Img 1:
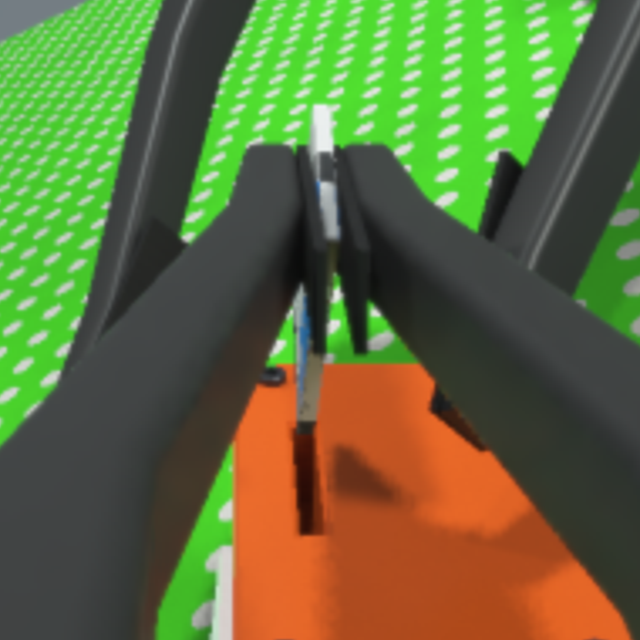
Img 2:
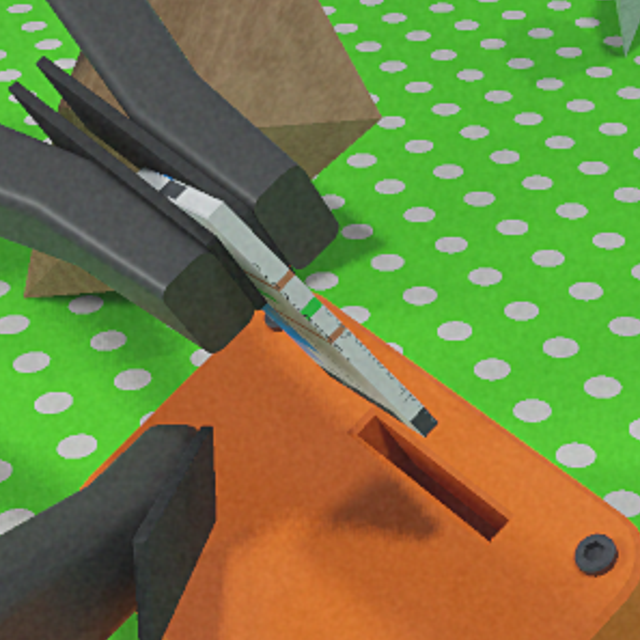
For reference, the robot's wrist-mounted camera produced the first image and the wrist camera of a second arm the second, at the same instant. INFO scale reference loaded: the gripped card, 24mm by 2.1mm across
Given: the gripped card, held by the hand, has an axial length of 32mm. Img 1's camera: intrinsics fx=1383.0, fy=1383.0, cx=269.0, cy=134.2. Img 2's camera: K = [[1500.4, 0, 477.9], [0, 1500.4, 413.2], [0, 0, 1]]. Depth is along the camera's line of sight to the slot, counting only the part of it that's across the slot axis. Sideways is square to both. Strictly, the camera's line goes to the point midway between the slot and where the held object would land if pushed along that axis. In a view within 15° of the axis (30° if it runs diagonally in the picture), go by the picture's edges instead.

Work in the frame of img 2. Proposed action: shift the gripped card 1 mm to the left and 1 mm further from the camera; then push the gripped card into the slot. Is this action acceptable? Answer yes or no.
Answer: No. Tilt the gripped card's tail end 6° to the right and 18° nearer to the camera, pivoting on its leading end. Then make that move, and slide it straight in.
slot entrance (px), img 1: (307, 474)
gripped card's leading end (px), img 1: (302, 361)
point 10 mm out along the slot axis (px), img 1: (309, 407)
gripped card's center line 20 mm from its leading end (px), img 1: (316, 245)
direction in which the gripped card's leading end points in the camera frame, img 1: [-0.07, 0.79, 0.61]
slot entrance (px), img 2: (427, 472)
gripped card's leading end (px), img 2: (382, 399)
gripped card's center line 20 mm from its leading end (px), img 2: (256, 273)
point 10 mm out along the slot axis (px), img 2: (390, 426)
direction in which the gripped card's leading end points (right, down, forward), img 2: [0.59, 0.62, 0.52]
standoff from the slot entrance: 16 mm
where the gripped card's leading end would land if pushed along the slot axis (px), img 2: (441, 473)
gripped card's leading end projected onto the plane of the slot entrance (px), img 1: (300, 467)
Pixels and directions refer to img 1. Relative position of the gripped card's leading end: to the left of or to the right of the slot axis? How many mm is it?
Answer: left, 1 mm
